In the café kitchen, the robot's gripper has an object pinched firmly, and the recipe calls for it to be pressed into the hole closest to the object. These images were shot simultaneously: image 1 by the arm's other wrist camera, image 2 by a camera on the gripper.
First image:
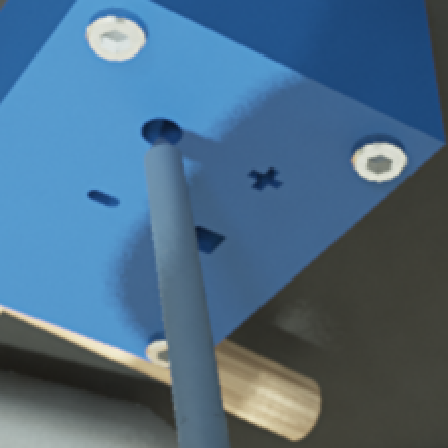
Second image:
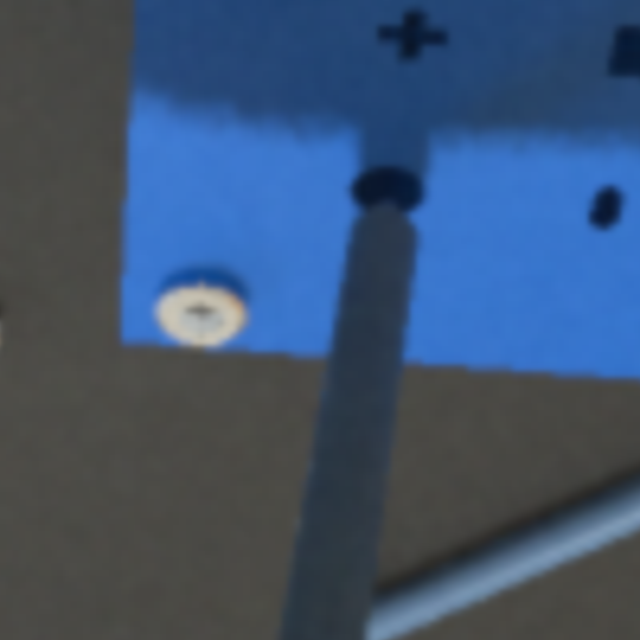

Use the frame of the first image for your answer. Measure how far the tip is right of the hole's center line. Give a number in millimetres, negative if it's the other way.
0
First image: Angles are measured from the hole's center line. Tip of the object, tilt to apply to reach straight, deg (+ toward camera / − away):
3°
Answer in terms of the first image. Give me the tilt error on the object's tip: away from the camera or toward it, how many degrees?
Away from the camera, 3°
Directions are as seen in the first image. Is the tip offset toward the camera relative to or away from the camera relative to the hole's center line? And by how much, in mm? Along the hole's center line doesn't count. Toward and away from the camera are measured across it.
0 mm
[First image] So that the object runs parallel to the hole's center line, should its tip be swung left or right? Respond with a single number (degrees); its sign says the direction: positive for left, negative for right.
-11
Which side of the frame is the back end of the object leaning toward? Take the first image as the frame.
Right
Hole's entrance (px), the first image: [161, 132]
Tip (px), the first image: [160, 141]
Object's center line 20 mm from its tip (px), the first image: [181, 286]
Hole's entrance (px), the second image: [387, 192]
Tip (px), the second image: [388, 206]
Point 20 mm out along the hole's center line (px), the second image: [392, 463]
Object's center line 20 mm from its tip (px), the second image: [352, 442]
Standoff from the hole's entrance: 1 mm
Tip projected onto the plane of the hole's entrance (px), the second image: [388, 192]
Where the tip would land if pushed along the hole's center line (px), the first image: [161, 133]
